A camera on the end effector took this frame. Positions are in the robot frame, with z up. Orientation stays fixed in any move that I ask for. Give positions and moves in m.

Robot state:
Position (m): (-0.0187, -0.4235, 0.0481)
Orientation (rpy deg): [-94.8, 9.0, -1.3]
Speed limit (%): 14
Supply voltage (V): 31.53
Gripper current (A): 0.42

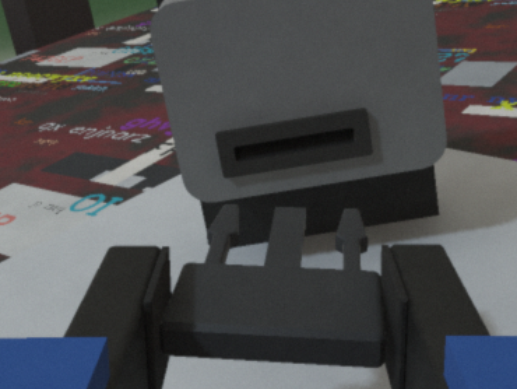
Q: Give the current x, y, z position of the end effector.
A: (-0.0187, -0.4235, 0.0481)
